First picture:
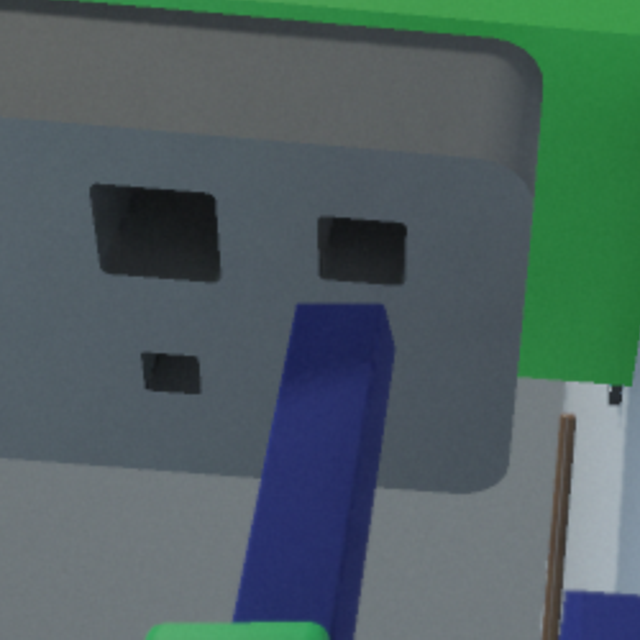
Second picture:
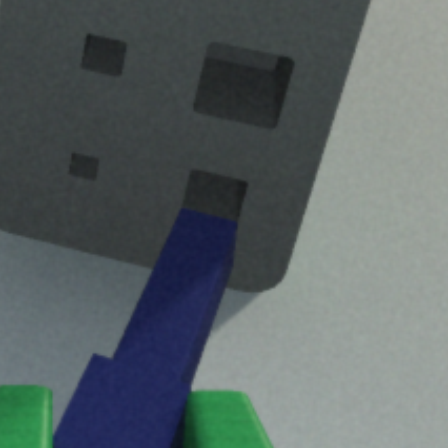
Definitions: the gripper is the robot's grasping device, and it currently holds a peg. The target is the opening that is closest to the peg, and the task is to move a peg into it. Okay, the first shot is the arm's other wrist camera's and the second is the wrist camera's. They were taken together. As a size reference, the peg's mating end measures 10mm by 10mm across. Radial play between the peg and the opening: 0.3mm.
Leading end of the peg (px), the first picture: (346, 327)
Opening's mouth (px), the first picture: (362, 251)
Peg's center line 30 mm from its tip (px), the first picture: (302, 588)
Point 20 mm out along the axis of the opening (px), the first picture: (333, 380)
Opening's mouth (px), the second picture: (213, 197)
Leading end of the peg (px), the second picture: (206, 237)
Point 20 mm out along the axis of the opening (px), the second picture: (208, 271)
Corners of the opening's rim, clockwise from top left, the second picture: (190, 168), (248, 181), (236, 226), (180, 213)
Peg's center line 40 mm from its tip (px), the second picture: (137, 410)
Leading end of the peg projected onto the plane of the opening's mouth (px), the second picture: (210, 196)
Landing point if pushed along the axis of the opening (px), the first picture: (362, 256)
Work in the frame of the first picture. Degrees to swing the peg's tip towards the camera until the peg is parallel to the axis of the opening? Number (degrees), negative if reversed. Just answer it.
-11
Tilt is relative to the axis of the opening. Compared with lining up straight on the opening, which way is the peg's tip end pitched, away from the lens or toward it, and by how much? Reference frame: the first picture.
Toward the lens, 11°
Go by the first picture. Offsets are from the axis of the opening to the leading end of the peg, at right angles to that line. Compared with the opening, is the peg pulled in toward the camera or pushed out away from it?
Pushed out
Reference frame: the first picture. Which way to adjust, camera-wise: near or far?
Near.
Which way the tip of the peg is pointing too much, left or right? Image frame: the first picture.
It points too much to the left.
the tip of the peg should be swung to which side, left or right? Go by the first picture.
right
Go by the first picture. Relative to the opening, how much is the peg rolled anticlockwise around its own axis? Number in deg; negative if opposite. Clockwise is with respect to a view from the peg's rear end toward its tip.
7
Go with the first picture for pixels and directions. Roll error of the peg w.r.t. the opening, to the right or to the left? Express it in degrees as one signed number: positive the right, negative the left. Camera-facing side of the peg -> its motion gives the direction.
-7
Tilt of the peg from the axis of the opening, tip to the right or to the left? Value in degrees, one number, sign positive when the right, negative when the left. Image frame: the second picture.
11
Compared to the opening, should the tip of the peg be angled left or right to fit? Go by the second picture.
Left.
